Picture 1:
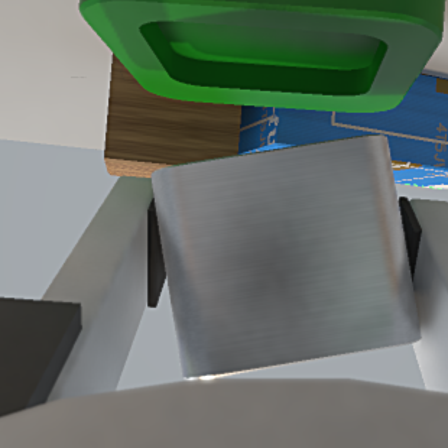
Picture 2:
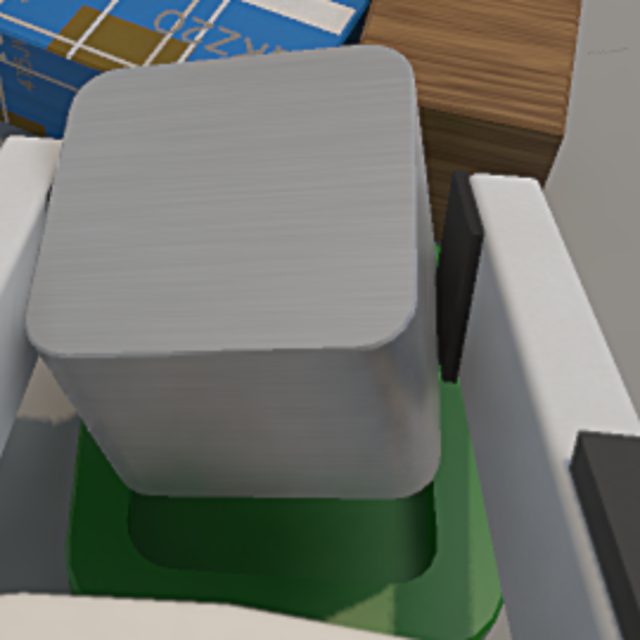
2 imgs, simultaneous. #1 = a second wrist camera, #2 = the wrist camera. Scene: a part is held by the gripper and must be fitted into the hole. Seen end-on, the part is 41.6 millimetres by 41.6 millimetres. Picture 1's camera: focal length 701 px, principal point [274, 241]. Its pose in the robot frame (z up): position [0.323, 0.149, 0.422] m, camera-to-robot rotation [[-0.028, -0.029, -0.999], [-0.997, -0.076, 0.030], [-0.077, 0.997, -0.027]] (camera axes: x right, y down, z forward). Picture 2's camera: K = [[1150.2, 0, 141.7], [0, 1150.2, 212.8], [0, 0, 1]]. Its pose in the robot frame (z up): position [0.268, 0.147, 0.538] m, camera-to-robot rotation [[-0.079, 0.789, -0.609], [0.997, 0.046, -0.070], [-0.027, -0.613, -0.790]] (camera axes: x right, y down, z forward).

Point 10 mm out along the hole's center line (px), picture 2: [286, 399]
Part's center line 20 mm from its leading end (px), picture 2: [249, 268]
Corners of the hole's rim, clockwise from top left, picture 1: [130, 18], [393, 36], [366, 98], [175, 84]
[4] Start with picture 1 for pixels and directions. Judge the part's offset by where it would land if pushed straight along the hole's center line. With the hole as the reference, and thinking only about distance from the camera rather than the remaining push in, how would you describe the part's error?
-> Further from the camera than the target
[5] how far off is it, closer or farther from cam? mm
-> farther, 2 mm
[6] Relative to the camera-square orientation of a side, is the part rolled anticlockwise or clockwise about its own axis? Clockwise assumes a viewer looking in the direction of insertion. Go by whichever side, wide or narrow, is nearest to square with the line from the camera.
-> Clockwise
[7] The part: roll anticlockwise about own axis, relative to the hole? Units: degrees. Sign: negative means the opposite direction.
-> -3
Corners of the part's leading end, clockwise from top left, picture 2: [149, 234], [434, 218], [442, 500], [109, 496]
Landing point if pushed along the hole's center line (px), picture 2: [269, 421]
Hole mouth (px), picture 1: [266, 64]
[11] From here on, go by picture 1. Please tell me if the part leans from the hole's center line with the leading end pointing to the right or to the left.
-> Left
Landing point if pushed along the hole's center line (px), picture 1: [275, 67]
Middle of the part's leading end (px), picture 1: [267, 168]
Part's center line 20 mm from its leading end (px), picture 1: [284, 269]
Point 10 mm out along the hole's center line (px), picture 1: [262, 115]
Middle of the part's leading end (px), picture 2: [278, 351]
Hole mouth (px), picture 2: [281, 432]
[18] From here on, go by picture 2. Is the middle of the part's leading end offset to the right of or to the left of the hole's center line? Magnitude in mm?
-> 2 mm left
